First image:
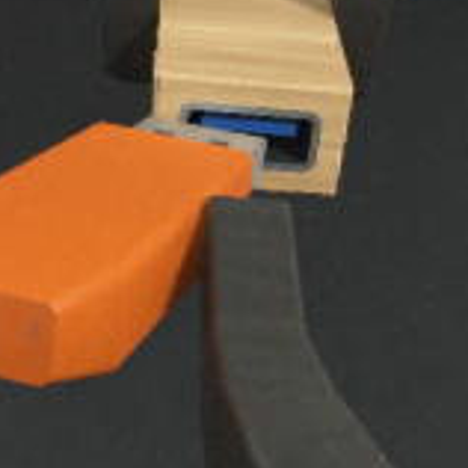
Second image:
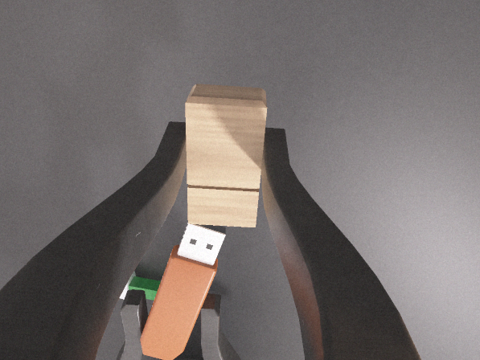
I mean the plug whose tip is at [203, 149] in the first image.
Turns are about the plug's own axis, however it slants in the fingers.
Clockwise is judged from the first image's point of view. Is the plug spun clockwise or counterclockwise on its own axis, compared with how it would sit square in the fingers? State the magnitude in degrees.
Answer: Clockwise, 2°
